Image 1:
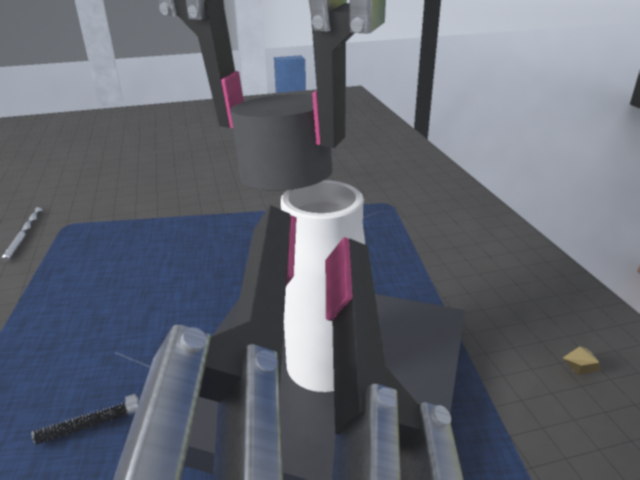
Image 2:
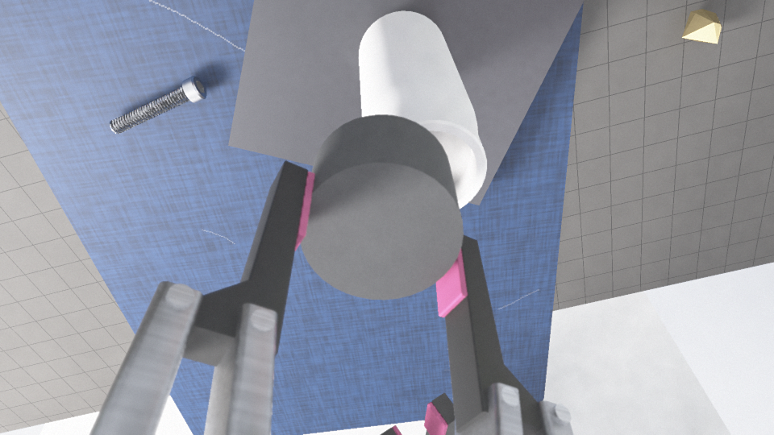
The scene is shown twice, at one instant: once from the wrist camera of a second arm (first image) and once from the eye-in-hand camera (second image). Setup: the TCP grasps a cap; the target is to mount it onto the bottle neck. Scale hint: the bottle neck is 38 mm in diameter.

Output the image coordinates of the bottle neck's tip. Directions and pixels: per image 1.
[322, 197]
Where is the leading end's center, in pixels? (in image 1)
[286, 174]
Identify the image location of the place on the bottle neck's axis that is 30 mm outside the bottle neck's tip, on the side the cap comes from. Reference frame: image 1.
[321, 135]
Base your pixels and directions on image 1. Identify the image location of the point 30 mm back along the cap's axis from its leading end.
[279, 108]
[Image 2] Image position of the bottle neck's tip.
[429, 173]
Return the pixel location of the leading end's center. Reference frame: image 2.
[381, 179]
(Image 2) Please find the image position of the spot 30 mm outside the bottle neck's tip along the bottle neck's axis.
[442, 230]
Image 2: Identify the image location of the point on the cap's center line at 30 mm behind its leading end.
[381, 233]
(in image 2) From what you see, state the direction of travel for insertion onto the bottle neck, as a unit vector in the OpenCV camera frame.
[-0.06, -0.60, 0.80]
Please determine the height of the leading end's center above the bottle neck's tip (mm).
9.7 mm
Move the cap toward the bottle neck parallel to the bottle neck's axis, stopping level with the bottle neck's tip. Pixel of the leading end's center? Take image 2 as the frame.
[380, 162]
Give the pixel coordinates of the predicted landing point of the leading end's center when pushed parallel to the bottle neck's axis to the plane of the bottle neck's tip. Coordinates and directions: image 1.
[287, 193]
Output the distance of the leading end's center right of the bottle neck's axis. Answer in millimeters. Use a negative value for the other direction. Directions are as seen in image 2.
-15.1
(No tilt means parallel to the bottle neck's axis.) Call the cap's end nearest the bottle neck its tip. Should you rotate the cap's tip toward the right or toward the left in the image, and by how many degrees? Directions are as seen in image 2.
Toward the left, 2°
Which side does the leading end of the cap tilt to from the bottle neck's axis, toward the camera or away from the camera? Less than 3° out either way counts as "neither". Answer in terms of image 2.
away
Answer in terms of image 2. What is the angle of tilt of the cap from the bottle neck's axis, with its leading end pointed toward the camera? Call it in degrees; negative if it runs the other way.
-6
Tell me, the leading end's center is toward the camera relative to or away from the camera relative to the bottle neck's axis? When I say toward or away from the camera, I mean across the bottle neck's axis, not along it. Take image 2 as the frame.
toward
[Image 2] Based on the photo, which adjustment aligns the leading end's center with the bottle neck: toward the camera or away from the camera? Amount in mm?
away, 7.2 mm
